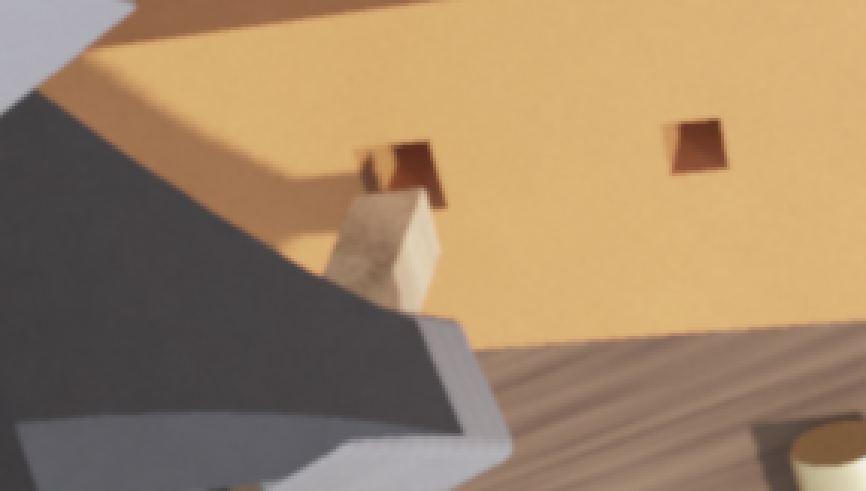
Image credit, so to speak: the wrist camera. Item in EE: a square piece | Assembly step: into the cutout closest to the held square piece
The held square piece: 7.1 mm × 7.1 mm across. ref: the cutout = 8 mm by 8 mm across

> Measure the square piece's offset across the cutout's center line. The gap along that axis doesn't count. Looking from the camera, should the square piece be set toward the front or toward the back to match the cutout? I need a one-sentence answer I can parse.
It should be set toward the front.

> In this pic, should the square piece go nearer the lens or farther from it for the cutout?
Nearer

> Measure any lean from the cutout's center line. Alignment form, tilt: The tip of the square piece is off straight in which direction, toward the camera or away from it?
The tip is off straight by 3.2° away from the camera.

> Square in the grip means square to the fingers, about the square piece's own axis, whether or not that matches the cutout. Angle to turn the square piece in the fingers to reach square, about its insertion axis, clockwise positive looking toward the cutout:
-24.7°

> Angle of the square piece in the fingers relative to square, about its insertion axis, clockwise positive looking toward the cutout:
+24.7°

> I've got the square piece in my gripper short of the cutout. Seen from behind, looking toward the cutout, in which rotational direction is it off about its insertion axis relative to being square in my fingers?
Clockwise

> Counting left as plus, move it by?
1.3 mm

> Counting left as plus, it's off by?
-1.3 mm

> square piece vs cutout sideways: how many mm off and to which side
1.3 mm, right
